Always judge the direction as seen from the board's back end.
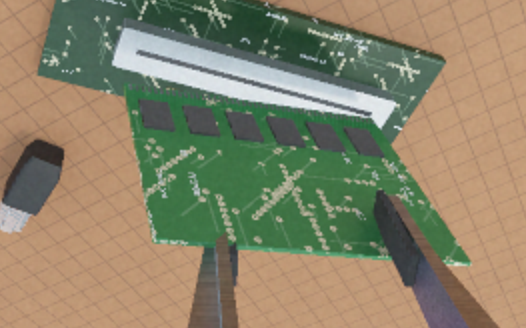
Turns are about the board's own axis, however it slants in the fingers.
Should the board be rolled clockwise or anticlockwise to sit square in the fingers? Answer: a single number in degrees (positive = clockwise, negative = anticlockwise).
-15.1

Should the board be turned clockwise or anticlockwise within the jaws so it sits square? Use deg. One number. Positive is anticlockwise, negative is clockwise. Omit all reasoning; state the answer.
15.1
